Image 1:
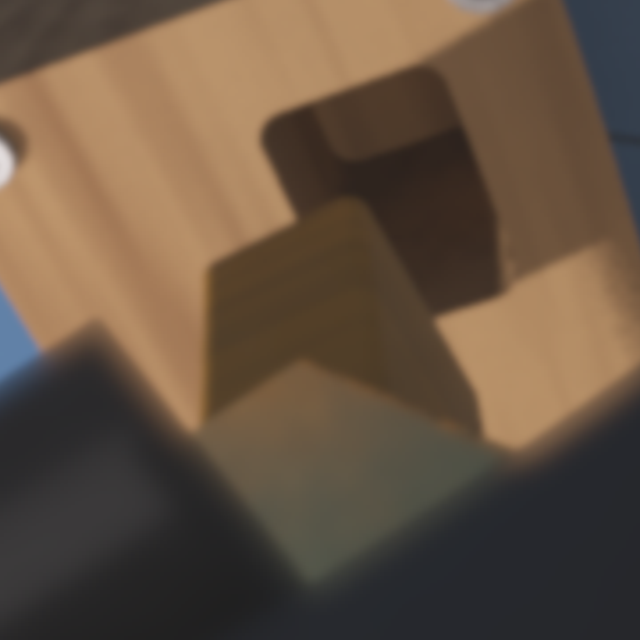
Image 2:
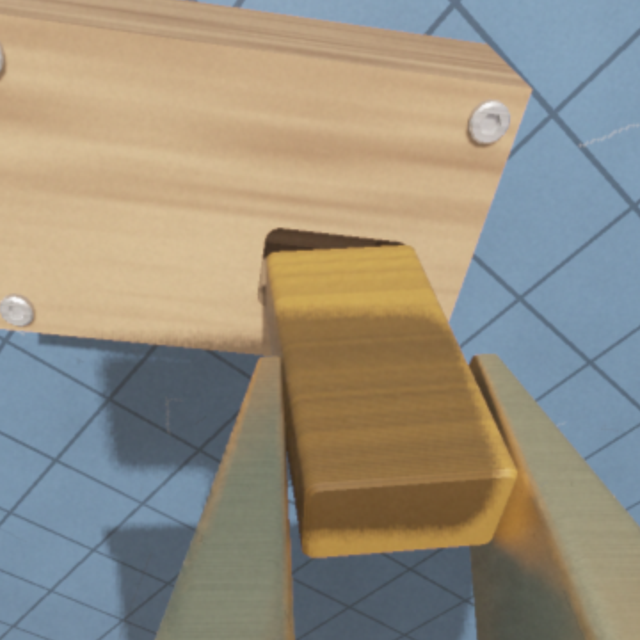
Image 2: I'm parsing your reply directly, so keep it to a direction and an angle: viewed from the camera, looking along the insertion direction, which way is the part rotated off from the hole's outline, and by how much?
counterclockwise 8°
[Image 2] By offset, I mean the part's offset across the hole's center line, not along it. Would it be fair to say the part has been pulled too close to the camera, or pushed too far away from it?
pulled
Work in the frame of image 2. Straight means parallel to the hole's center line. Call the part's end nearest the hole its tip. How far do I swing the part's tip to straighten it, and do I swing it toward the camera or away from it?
5°, away from the camera
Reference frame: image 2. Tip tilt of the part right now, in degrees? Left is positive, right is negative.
+4°
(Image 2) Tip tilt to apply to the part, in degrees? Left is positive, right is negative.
-4°
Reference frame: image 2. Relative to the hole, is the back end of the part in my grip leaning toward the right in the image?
Yes
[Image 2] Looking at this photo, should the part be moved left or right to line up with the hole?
It should be moved left.
